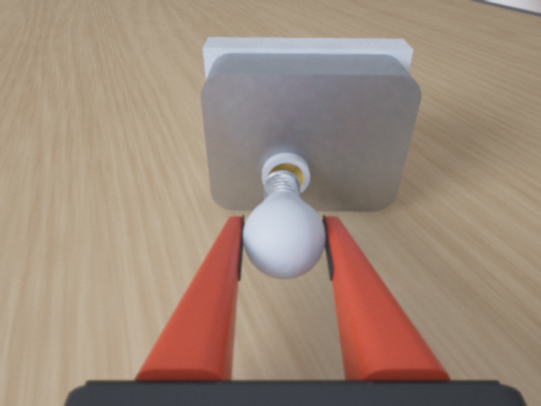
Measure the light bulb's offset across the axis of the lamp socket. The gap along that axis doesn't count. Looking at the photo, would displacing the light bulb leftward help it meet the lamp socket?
No
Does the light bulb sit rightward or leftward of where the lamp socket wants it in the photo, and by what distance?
Leftward, 2.1 mm
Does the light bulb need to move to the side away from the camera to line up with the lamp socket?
Yes
